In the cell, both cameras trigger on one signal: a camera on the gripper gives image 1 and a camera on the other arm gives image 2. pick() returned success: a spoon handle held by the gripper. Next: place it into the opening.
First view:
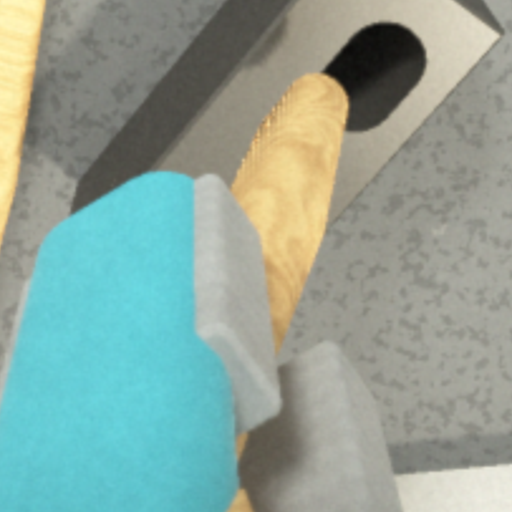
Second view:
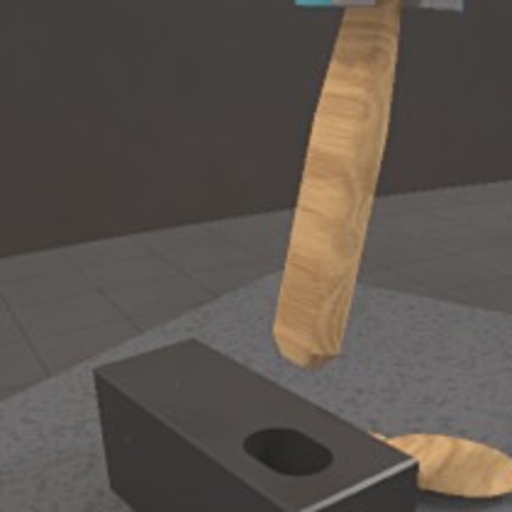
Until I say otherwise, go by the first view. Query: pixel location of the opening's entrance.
(369,77)

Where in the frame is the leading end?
(303,116)

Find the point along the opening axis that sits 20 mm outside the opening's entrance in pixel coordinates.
(388,135)

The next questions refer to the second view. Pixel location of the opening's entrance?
(287,450)

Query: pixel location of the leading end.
(301,360)

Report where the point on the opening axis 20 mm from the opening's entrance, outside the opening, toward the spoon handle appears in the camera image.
(284,358)

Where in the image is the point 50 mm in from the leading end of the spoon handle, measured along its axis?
(352,115)

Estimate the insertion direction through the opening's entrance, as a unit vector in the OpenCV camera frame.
[0.02, 0.91, 0.41]

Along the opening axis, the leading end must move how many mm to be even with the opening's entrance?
15 mm

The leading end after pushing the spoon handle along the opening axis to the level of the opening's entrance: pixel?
(303,423)

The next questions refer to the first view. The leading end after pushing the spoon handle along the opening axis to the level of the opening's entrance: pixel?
(296,75)

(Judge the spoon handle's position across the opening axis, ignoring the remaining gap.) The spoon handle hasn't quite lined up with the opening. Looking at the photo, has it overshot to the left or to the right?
It has overshot to the left.

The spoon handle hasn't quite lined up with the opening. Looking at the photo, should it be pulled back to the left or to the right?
It should be pulled back to the right.

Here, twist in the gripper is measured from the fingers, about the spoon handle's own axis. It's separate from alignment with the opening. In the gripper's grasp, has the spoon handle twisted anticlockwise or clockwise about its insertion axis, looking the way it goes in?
Anticlockwise

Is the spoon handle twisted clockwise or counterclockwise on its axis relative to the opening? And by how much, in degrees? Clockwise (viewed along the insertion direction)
Counterclockwise, 2.1°

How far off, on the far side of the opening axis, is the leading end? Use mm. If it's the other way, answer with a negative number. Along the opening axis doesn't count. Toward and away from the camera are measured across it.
-3

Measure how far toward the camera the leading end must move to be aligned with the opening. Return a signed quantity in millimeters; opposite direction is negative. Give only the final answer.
-3

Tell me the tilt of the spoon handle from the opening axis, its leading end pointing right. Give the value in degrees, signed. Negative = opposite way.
7.0

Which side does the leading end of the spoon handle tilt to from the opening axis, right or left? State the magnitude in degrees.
Right, 7.0°

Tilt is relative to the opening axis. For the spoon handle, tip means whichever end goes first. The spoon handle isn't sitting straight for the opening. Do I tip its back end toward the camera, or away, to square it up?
Away

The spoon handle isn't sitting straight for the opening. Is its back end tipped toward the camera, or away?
Toward

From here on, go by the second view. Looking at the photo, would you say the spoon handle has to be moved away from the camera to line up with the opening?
No

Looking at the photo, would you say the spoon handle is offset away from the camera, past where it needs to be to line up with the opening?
Yes

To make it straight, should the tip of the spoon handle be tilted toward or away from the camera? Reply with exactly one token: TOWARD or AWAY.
AWAY

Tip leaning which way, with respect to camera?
Toward the camera.
